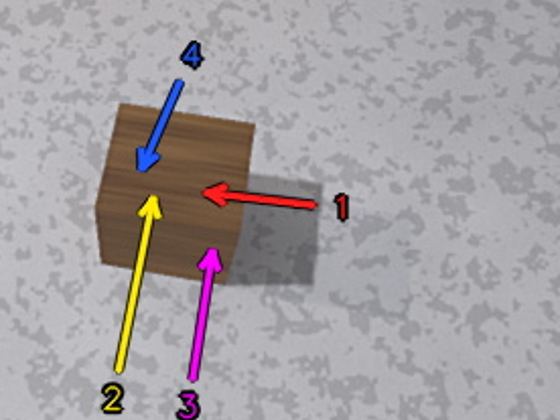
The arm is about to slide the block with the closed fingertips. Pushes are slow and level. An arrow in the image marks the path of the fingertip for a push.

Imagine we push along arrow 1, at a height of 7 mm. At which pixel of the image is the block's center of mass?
(174, 197)

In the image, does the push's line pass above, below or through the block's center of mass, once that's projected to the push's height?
Above it

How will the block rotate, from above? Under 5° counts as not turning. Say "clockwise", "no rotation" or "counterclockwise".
counterclockwise
